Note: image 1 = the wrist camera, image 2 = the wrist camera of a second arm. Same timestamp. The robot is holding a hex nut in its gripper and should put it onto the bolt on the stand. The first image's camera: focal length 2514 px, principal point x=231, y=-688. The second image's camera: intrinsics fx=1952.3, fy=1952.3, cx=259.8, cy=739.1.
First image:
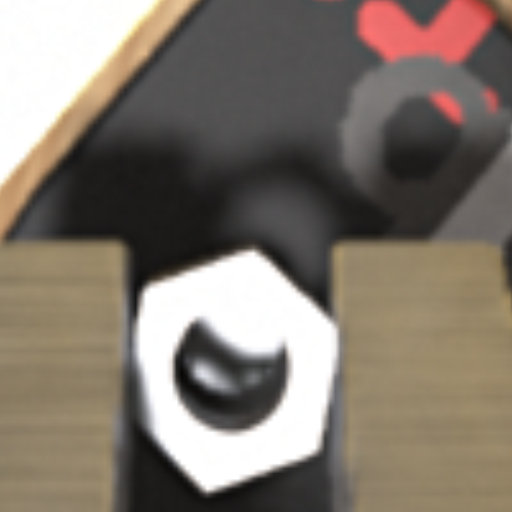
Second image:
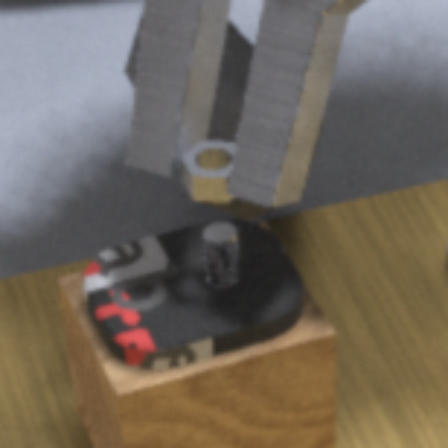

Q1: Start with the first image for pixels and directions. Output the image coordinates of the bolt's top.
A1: x=231, y=336

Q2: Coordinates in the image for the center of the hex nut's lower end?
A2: x=231, y=352

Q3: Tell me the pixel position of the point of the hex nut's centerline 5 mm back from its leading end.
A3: x=231, y=369

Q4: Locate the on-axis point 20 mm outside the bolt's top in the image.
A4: x=231, y=404

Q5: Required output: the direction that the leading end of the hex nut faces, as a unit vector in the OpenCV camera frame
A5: [0.00, 0.23, 0.97]

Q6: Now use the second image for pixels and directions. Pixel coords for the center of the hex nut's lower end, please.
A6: x=215, y=184

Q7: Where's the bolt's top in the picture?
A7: x=220, y=232

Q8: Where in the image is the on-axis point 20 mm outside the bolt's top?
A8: x=214, y=132

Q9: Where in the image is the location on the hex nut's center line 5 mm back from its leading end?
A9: x=213, y=159

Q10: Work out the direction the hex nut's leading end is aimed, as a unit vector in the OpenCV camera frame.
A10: [0.03, 0.61, 0.79]

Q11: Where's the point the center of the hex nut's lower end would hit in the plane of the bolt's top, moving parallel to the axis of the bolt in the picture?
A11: x=217, y=234

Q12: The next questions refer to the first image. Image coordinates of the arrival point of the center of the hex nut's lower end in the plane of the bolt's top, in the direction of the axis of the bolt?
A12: x=231, y=320

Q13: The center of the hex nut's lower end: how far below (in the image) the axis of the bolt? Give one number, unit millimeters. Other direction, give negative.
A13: -0.8

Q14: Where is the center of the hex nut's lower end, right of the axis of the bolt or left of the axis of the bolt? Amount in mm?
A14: 0.0 mm
